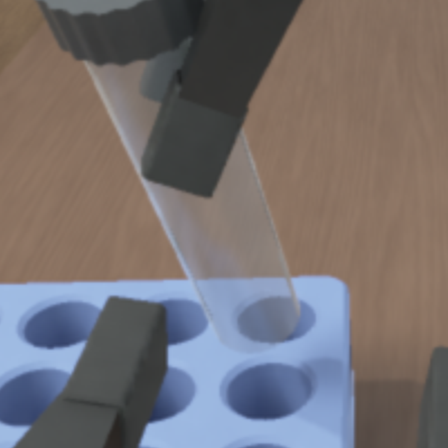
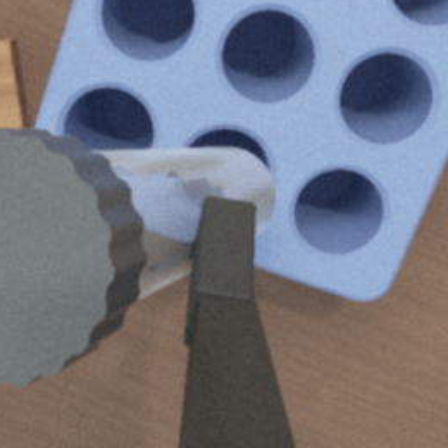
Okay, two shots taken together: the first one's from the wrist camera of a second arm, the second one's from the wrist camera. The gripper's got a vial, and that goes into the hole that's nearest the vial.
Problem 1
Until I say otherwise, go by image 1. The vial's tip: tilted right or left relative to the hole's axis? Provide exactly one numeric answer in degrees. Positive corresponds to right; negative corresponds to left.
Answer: 9
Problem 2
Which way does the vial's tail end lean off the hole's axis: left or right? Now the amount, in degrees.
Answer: 9° left
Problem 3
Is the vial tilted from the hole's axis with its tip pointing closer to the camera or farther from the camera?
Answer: Farther
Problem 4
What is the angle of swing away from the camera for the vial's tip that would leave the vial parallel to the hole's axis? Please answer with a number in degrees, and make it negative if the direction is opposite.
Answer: -18
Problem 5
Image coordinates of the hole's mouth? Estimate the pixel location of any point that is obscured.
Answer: [268, 386]
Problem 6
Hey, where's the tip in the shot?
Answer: [256, 316]
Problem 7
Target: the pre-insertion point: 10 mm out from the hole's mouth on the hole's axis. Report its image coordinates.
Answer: [266, 363]
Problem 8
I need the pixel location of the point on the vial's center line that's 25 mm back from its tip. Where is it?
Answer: [238, 269]
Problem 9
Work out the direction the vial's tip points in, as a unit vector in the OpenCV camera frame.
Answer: [0.11, 0.55, 0.83]
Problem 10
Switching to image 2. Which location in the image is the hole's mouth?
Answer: [224, 174]
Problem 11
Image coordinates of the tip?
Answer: [227, 196]
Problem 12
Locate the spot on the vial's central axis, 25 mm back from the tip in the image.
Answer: [203, 202]
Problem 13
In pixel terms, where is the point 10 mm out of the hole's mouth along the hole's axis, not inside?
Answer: [225, 182]
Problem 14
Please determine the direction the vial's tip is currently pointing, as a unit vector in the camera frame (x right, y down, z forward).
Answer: [0.29, -0.03, 0.96]
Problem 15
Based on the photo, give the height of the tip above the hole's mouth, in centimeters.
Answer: 2.94
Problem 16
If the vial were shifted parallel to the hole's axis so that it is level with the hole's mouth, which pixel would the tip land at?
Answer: [225, 170]
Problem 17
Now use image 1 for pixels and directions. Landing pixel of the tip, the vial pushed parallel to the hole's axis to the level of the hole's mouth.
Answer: [265, 386]
